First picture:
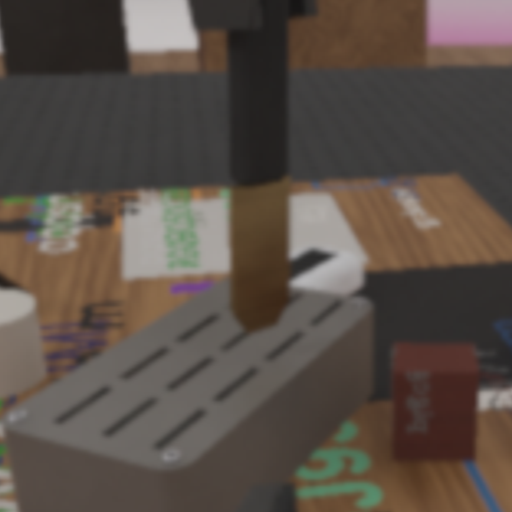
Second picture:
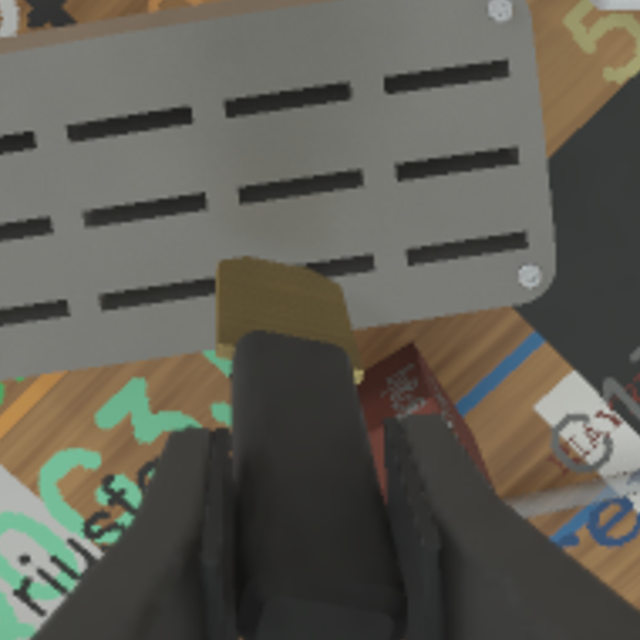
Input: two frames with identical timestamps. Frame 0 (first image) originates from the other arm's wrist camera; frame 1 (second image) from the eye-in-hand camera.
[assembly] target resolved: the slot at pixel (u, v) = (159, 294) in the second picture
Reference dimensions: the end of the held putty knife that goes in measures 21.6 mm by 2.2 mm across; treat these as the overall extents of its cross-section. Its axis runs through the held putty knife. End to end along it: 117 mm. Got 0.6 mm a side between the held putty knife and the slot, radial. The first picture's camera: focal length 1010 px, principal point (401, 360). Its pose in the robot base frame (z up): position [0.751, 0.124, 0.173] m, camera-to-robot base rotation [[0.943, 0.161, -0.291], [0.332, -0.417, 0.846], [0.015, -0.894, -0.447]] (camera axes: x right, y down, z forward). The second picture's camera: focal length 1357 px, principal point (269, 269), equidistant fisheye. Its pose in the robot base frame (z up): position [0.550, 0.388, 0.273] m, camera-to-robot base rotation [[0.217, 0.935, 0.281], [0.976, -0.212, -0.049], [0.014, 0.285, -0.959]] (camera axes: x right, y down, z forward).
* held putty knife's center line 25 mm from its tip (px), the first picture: (260, 253)
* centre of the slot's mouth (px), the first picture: (237, 383)
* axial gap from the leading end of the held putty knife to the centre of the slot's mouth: 7 mm
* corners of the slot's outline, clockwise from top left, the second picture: (97, 294), (219, 276), (222, 293), (101, 311)

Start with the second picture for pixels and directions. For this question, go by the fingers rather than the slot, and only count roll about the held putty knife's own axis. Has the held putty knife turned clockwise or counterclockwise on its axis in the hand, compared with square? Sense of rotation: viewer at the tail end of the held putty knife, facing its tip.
clockwise
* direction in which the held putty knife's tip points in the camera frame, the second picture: [-0.04, -0.31, 0.95]
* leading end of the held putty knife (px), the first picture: (261, 329)

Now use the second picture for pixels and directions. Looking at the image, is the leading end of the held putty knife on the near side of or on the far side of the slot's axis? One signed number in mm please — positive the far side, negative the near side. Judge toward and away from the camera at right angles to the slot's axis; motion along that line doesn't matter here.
-10

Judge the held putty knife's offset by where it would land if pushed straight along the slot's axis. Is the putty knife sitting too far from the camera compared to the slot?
No
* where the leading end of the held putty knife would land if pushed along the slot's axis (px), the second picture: (275, 253)

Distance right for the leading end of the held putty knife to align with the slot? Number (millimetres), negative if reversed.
-21

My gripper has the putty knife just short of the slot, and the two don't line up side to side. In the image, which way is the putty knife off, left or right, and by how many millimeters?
Right, 21 mm
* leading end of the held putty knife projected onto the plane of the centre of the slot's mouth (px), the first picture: (262, 350)
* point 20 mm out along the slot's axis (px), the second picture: (152, 329)

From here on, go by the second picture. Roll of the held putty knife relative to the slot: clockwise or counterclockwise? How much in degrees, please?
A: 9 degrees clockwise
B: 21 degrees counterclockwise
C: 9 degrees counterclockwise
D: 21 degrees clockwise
D

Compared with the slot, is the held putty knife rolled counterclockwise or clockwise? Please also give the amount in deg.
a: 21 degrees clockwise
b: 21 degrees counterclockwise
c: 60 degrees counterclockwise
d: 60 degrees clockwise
a
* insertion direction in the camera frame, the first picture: [-0.02, 0.89, 0.45]
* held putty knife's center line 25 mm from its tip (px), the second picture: (282, 312)
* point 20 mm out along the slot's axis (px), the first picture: (233, 321)

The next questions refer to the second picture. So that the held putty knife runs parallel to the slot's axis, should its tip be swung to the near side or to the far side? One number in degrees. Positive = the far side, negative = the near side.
1

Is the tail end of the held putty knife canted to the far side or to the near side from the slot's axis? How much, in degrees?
far side, 1 degree
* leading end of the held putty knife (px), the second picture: (276, 264)
